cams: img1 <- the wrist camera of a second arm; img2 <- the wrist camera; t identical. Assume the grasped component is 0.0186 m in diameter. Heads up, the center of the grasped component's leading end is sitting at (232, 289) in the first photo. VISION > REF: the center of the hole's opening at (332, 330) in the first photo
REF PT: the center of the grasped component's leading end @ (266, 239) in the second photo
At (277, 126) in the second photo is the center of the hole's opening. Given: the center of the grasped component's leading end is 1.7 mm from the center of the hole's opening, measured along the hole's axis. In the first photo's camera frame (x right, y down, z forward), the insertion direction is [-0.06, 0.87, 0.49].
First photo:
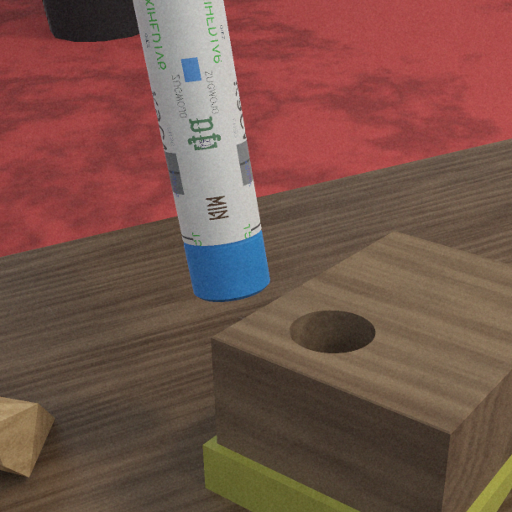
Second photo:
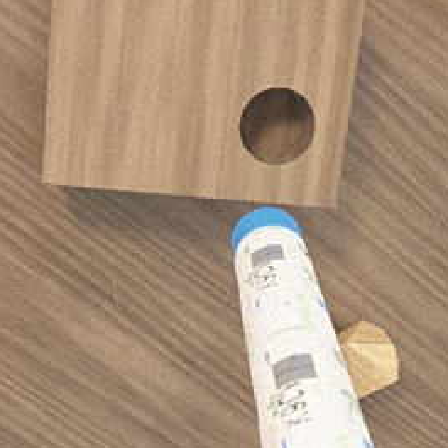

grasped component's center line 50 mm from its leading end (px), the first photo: (193, 77)
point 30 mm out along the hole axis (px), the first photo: (335, 208)
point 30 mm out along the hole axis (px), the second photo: (294, 136)
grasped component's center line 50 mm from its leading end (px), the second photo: (286, 324)
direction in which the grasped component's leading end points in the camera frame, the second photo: [0.02, -0.46, 0.89]
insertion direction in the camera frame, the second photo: [-0.01, -0.29, 0.96]
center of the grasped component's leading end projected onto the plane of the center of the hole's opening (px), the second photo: (265, 238)
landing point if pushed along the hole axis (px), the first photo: (233, 295)

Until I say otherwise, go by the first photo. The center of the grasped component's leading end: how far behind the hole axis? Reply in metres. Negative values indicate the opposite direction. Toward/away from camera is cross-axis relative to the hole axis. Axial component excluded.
0.0181

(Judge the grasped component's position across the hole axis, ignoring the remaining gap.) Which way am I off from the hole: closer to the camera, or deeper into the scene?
Deeper into the scene.

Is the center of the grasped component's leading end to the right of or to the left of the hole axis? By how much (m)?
left, 0.0233 m

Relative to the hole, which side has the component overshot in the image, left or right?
Left

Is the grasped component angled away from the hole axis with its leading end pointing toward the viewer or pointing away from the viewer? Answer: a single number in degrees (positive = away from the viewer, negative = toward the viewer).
-7

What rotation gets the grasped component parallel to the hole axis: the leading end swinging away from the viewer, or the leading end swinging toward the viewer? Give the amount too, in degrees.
away, 7 degrees

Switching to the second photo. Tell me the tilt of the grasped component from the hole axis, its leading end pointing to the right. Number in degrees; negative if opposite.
1
